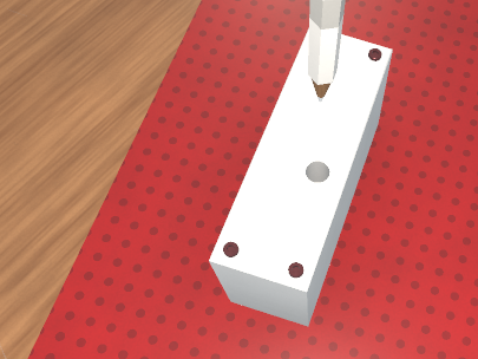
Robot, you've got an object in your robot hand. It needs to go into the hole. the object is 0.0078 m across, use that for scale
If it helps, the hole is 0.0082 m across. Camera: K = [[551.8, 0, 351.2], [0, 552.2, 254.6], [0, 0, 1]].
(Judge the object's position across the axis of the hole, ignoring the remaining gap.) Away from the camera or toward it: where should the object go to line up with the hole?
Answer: Toward it

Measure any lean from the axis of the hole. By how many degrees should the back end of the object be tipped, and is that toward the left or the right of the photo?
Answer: 2°, toward the left.

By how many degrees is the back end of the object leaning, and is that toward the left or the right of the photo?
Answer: 2°, toward the right.

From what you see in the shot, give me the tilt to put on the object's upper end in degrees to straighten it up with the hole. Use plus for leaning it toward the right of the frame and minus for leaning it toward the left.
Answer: -2°

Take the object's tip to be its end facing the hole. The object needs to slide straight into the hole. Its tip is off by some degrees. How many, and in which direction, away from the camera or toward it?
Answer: 6 degrees, away from the camera.

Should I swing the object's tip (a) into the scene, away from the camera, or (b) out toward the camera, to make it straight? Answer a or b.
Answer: b

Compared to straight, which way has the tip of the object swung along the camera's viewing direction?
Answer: Away from the camera
